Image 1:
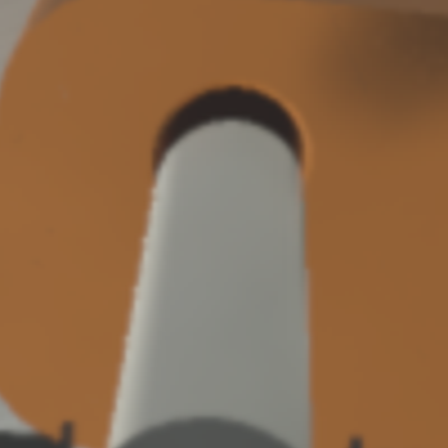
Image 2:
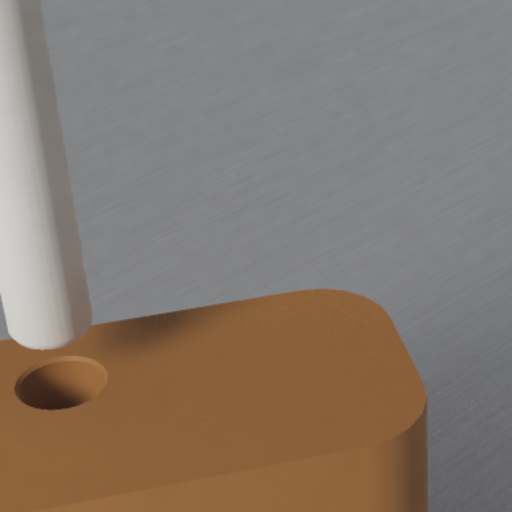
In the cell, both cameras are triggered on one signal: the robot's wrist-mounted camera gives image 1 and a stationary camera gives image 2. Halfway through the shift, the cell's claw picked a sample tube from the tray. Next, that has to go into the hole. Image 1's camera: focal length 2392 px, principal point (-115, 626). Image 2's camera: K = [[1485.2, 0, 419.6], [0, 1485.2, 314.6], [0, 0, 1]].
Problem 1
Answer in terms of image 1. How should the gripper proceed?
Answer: It's lined up and straight, so push it straight in.
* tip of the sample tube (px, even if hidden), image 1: (229, 191)
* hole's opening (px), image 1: (231, 159)
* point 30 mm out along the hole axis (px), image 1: (224, 260)
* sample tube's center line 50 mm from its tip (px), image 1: (214, 393)
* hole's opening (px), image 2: (61, 382)
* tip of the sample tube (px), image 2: (51, 328)
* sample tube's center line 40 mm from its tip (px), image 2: (4, 71)
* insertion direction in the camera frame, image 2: [0.01, 0.83, 0.55]
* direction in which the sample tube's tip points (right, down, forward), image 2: [0.02, 0.83, 0.55]
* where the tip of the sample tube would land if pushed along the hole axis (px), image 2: (61, 382)
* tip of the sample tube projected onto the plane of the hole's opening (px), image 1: (231, 161)
